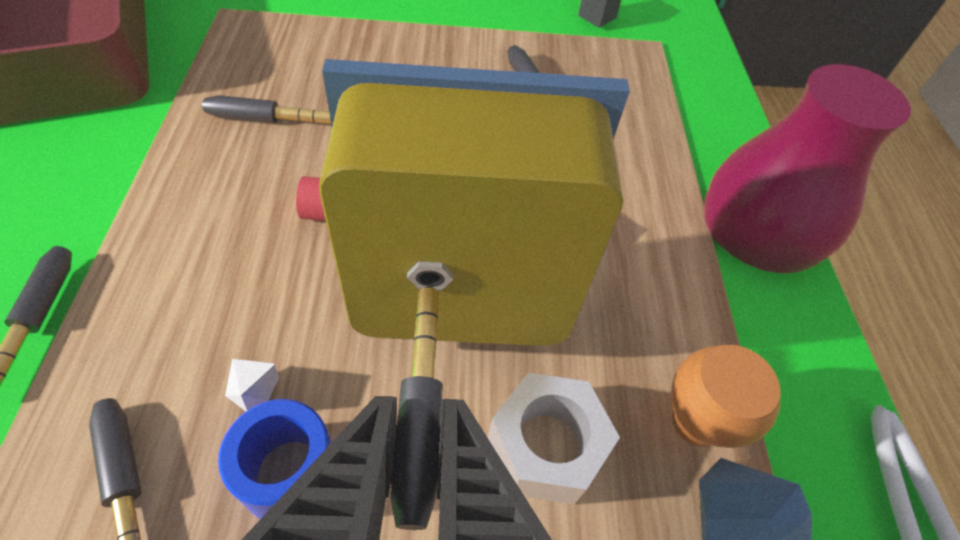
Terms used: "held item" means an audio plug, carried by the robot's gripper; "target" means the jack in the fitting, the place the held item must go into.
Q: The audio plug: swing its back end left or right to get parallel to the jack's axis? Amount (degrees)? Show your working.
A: Tip at [429, 290]
50 mm back along its center line: [416, 458]
If it were straight, that would be at [416, 455]
The difference has a component of 0.1 px right
At about 3.93 px/mm, that's 0.1 / 3.93 = 0.0 mm
Its back end leans asin(0.0 / 50) = 0° that way
=> 0 deg

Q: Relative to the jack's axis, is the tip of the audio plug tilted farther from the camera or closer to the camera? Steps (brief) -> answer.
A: If it were straight, the audio plug would be seen about 57° from end-on
It's seen about 60° from end-on
Its back end leans 60 - 57 = 3° farther from the camera, so its tip points closer to the camera
=> closer

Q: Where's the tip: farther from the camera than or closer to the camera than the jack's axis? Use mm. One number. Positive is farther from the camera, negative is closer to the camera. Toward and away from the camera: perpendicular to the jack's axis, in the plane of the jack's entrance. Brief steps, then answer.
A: Tip at [429, 290], jack at [430, 278]
Gap along the axis ≈ 6.8 mm
Pushed straight in, it lands at [430, 272]
Its miss has a component of 6.7 px closer to the camera
Scale that way ≈ 1.81 px/mm
Offset = 6.7 / 1.81 = 3.7 mm
=> -3.7
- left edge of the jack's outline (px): [419, 277]
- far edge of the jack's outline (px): [429, 284]
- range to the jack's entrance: 18.5 cm
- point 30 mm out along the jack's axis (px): [423, 365]
